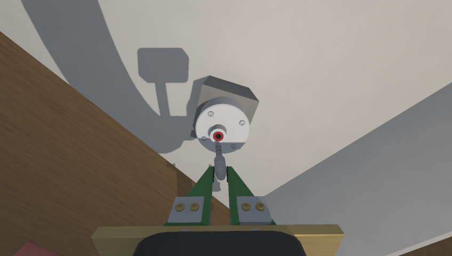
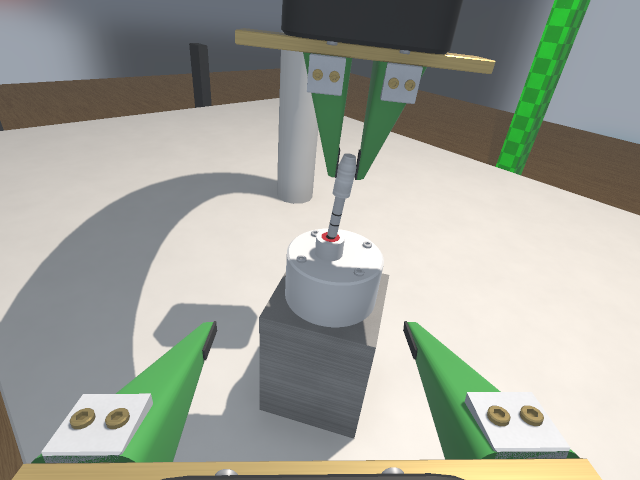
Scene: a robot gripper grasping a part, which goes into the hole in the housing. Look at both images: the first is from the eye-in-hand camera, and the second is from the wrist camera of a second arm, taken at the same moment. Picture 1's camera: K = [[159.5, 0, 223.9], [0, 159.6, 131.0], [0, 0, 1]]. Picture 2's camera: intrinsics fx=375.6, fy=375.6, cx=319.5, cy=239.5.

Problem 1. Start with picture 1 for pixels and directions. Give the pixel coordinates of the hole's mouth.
[218, 136]
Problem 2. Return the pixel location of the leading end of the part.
[218, 144]
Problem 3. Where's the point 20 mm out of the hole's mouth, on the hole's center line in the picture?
[217, 145]
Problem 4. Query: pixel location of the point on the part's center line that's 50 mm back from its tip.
[220, 173]
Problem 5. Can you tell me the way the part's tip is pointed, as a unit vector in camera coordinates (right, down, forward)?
[-0.08, -0.43, 0.90]
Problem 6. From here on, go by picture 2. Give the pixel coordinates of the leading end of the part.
[331, 235]
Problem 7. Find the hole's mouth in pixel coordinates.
[330, 236]
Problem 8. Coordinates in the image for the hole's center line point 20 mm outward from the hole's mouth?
[333, 210]
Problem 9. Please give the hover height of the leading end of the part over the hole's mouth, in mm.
5.5 mm
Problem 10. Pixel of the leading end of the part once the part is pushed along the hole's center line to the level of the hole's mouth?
[330, 242]
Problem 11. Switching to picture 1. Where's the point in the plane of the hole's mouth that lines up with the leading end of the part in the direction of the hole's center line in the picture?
[218, 141]
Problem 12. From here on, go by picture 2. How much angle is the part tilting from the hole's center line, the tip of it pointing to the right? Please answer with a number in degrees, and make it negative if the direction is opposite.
-5
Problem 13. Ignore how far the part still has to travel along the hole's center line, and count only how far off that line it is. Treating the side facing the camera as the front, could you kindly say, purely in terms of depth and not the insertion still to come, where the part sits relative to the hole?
In front of it
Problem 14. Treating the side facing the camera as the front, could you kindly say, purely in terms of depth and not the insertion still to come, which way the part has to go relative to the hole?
Toward the back
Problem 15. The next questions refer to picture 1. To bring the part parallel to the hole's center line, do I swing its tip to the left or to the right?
Right
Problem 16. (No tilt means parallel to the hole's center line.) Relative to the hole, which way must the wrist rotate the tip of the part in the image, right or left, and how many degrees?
Right, 5 degrees
